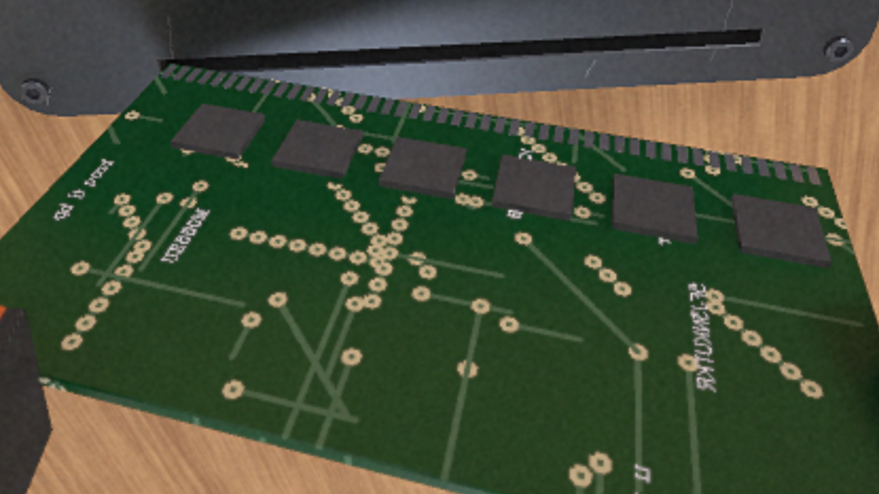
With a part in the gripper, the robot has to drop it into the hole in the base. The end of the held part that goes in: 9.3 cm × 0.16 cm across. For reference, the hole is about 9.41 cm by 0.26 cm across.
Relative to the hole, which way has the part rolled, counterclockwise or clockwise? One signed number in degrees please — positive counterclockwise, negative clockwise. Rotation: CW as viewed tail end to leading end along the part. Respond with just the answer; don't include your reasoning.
-3
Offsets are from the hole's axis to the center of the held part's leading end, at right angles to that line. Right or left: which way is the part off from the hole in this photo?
It's off to the left.
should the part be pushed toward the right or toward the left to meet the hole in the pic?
toward the right
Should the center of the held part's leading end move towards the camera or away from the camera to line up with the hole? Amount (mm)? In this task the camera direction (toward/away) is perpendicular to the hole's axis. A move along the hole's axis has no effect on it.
Towards, 1.2 mm
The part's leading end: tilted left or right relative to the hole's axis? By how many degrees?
Right, 16°
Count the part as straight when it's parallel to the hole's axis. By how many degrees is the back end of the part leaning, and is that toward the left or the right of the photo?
16°, toward the left.
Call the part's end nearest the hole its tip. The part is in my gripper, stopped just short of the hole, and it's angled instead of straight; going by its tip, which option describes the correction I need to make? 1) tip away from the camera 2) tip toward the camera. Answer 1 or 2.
2
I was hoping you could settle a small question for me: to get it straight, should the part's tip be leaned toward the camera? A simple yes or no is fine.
Yes
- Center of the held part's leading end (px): (470, 115)
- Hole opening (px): (463, 52)
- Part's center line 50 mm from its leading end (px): (373, 429)
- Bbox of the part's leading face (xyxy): [184, 65, 807, 174]
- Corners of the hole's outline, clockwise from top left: (167, 60), (754, 30), (751, 44), (170, 74)
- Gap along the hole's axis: 14.5 mm
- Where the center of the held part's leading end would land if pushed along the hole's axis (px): (458, 59)
